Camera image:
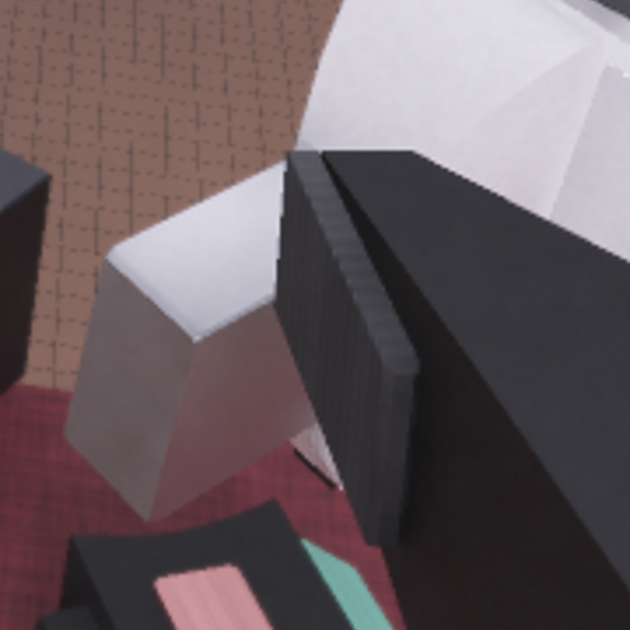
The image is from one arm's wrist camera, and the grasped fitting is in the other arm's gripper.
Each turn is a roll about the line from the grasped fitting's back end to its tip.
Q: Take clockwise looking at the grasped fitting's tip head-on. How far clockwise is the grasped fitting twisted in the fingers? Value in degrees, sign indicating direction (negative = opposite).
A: 5
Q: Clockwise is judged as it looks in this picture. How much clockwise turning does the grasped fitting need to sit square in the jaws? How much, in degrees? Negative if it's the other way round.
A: -5
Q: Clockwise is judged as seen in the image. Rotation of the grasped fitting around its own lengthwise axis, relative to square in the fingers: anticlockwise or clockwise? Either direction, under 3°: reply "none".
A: Clockwise
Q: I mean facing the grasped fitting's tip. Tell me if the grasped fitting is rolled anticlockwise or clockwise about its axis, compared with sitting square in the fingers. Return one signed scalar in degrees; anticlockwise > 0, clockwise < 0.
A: -5
